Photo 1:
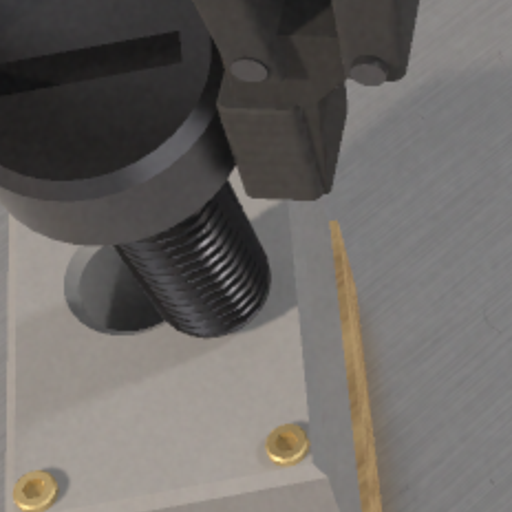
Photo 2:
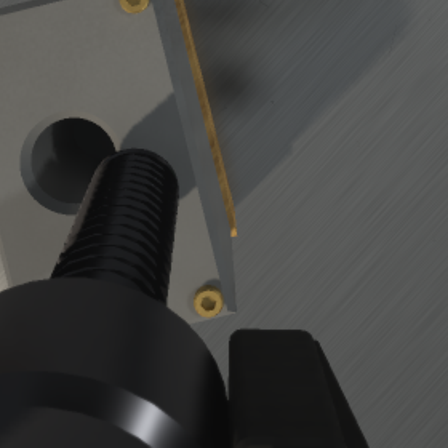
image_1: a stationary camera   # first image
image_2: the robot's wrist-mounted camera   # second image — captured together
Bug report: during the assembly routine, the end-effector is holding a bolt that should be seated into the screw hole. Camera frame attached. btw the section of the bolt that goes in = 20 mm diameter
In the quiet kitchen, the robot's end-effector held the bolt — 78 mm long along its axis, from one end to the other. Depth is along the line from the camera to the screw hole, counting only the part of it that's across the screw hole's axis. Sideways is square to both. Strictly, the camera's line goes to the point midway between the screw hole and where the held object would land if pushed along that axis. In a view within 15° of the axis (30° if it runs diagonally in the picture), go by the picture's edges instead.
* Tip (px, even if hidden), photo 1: (214, 285)
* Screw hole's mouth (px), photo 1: (135, 273)
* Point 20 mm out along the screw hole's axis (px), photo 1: (106, 208)
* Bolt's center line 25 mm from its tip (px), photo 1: (178, 224)
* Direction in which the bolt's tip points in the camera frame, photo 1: [0.02, 0.48, 0.88]
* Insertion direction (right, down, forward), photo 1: [0.02, 0.62, 0.78]
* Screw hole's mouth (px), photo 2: (71, 162)
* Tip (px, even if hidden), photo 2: (136, 187)
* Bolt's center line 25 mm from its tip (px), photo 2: (119, 251)
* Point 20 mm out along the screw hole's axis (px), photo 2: (48, 188)
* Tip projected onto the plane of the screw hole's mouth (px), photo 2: (138, 182)
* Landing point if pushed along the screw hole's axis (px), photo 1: (219, 298)
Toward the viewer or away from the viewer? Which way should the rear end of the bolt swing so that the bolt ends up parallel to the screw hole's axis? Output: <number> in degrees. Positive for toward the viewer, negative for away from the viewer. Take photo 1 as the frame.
-9
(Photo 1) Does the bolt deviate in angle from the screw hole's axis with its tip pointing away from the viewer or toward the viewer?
Away
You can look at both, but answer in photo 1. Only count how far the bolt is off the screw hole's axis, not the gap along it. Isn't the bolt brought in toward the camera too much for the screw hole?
Yes
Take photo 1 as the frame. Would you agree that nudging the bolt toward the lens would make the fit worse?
Yes
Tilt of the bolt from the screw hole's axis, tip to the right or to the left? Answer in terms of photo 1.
Right
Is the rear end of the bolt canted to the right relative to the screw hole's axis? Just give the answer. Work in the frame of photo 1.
No
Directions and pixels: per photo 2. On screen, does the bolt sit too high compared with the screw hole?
No
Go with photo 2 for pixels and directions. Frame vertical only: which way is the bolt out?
Toward the bottom
